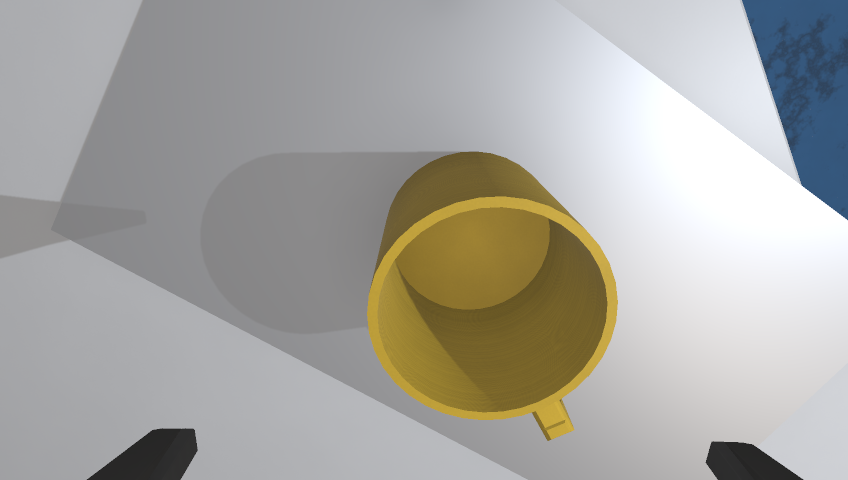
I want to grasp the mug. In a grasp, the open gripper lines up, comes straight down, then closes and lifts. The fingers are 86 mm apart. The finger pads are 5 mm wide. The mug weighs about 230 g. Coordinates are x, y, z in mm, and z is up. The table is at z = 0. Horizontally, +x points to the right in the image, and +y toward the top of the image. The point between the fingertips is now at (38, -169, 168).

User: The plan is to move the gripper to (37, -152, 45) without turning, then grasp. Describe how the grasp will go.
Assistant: A finger hits the mug on the way in.

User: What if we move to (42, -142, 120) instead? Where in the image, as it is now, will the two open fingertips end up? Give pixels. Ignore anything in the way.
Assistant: (284, 204) and (640, 215)
